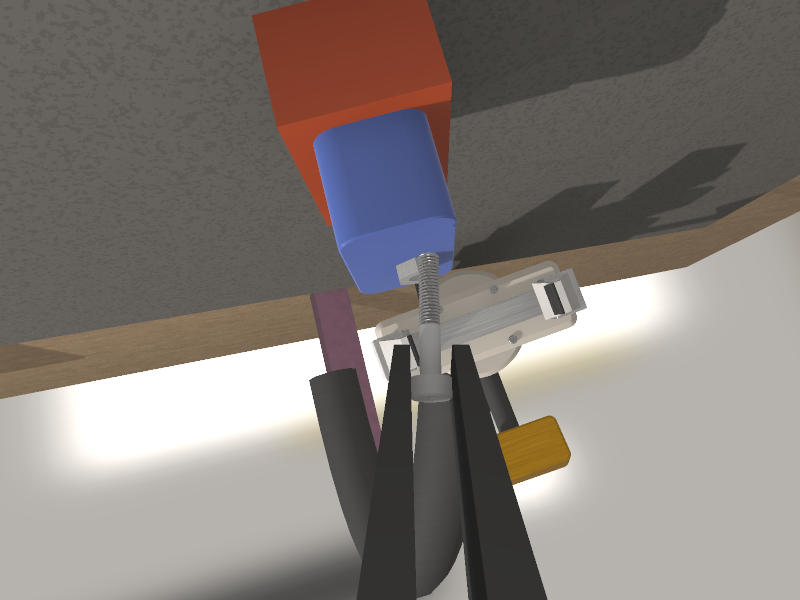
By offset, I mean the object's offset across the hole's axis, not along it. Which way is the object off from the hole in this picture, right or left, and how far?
Right, 3.8 mm

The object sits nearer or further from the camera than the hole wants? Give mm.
Nearer, 24.5 mm.

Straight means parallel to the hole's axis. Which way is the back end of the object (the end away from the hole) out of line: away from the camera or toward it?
Toward it

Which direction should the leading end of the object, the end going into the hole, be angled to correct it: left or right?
left

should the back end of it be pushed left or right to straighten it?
right
